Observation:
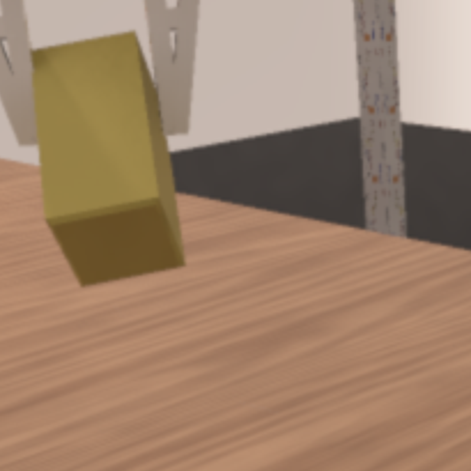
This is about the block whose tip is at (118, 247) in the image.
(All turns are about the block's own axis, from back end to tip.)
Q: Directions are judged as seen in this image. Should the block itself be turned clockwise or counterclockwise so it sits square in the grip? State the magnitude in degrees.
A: Clockwise, 10 deg
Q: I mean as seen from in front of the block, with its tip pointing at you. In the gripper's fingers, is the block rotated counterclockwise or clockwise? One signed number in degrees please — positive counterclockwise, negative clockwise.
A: 10
